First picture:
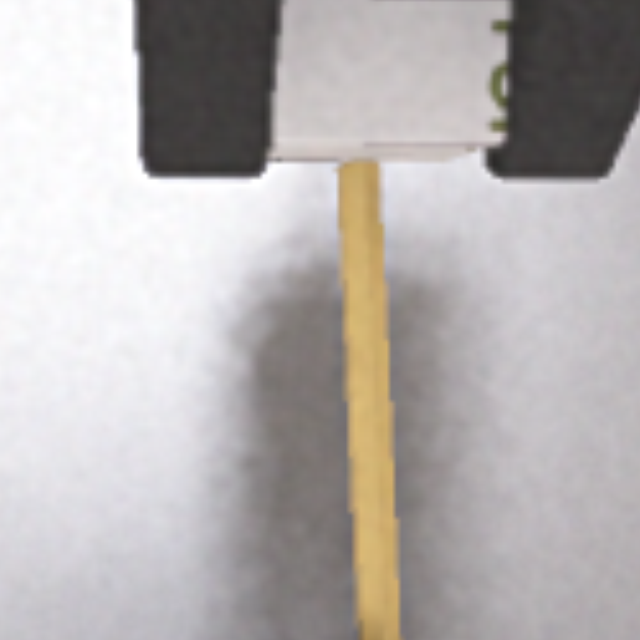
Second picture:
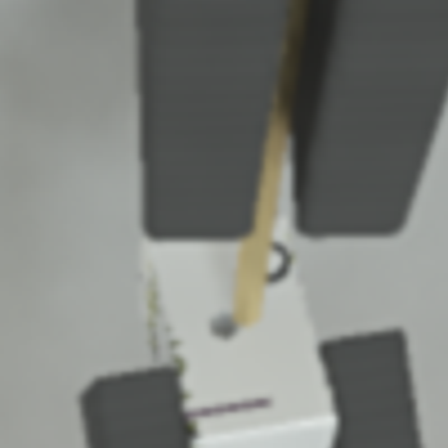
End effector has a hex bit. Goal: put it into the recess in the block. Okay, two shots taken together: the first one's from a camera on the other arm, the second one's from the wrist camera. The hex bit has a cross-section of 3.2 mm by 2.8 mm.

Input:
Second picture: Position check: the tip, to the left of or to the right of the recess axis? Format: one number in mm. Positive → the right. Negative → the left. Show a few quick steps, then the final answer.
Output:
Tip at (246, 314), recess at (224, 325)
Gap along the axis ≈ 0.7 mm
Pushed straight in, it lands at (245, 318)
Its miss has a component of 20.1 px to the right
Scale that way ≈ 9.78 px/mm
Offset = 20.1 / 9.78 = 2.1 mm
Answer: 2.1

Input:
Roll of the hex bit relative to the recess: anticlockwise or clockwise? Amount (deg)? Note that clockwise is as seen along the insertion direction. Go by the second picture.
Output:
Can't tell exactly from this view: somewhere between 42° clockwise and 3° clockwise. I'd look again from closer, or from another side.

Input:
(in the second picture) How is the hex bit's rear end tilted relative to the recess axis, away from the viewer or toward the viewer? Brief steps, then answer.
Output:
If it were straight, the hex bit would be seen about 32° from end-on
It's seen about 24° from end-on
Its rear end leans 32 - 24 = 8° toward the viewer, so its tip points away from the viewer
Answer: toward

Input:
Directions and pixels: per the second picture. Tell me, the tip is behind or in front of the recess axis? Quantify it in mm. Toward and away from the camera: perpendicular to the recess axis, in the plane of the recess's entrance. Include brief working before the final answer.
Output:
The second picture: tip at (246, 314), recess at (224, 325)
The first picture: tip at (358, 163), recess at (391, 153)
Let g be the gap along the axis, d the offset away from the second picture's camera, and s the offset to the right in the second picture
s ≈ 2.1 mm
In the second picture it looks 1.3 mm out along the axis: 0.52 g + 0.85 d - 0.01 s = 1.3
In the first picture it looks 0.7 mm out along the axis: 1.0 g + 0.05 d - 0.02 s = 0.7
Solving: g = 0.7 mm, d = 1.1 mm
Answer: behind, 1.1 mm

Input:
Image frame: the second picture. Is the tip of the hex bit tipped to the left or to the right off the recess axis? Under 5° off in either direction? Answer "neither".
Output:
neither

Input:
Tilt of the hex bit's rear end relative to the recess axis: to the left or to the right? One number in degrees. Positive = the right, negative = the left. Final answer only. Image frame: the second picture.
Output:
0
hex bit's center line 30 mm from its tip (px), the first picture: (376, 581)
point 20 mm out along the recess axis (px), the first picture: (385, 434)
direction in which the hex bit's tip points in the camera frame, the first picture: [-0.05, -1.00, -0.08]
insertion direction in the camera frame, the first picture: [0.00, -0.98, -0.21]
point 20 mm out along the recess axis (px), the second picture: (238, 209)
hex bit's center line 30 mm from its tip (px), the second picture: (265, 167)
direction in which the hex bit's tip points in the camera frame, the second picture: [0.02, 0.22, 0.97]
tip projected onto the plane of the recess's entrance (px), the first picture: (358, 153)
